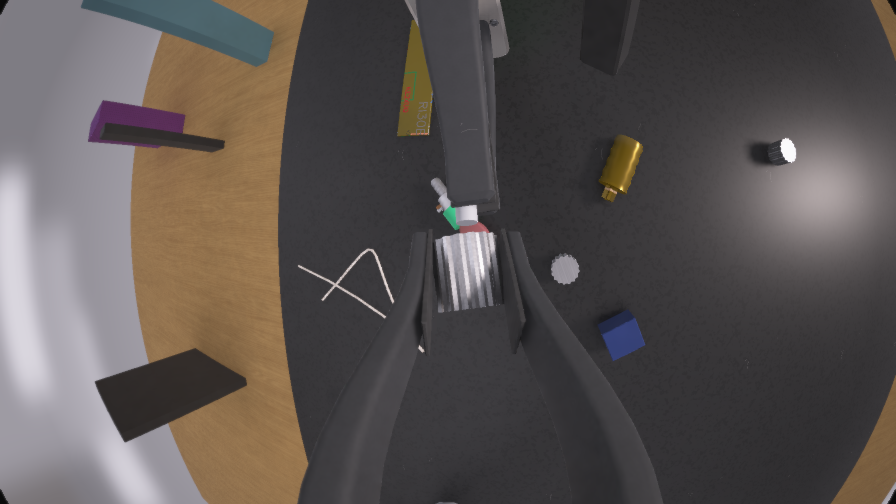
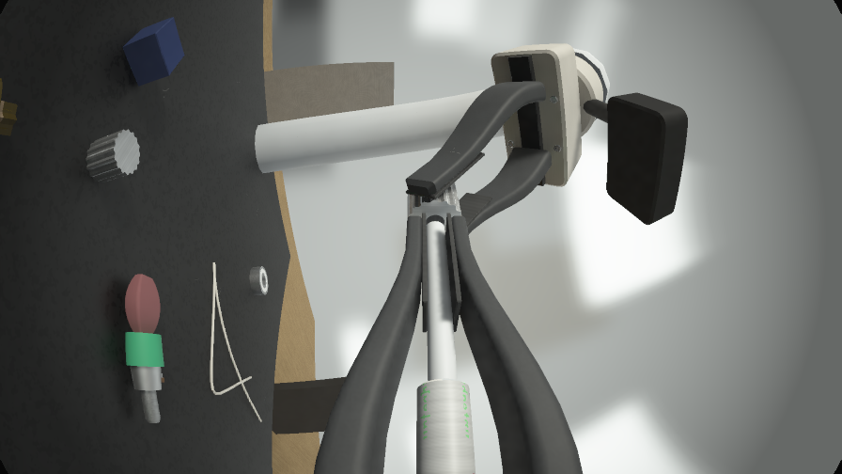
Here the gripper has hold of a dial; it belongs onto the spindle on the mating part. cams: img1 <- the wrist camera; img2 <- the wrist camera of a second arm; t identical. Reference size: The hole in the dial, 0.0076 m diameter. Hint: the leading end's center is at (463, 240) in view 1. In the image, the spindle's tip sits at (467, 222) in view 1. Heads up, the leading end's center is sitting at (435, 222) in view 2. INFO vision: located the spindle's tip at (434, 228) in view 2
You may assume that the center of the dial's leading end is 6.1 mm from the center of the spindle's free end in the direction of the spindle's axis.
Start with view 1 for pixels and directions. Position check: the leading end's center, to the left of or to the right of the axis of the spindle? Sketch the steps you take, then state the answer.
Leading end at (463, 240), spindle at (467, 222)
Gap along the axis ≈ 6.1 mm
Pushed straight on, it lands at (462, 223)
Its miss has a component of 4.5 px to the left
Scale that way ≈ 2.96 px/mm
Offset = 4.5 / 2.96 = 1.5 mm
Answer: left

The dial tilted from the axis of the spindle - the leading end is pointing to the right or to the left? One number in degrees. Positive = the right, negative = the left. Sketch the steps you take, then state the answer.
Leading end at (463, 240)
20 mm back along its center line: (471, 300)
If it were straight, that would be at (467, 301)
The difference has a component of 4.3 px to the right
At about 3.09 px/mm, that's 4.3 / 3.09 = 1.4 mm
Its rear end leans asin(1.4 / 20) = 4° that way, so its leading end points to the left
Answer: -4

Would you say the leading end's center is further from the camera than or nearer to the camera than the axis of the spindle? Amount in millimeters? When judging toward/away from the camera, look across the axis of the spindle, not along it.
0.0 mm

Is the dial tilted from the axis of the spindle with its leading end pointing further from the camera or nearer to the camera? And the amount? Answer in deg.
nearer, 1°
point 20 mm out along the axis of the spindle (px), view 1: (470, 282)
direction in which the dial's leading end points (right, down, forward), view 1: [-0.12, -0.97, 0.19]
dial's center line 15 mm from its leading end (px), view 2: (432, 200)
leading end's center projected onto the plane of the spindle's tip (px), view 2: (435, 231)

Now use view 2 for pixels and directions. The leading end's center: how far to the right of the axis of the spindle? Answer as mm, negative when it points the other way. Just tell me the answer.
0.2

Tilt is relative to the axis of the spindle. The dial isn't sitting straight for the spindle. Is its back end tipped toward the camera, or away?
Toward

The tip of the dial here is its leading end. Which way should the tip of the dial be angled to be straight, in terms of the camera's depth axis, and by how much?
Toward the camera, 4°
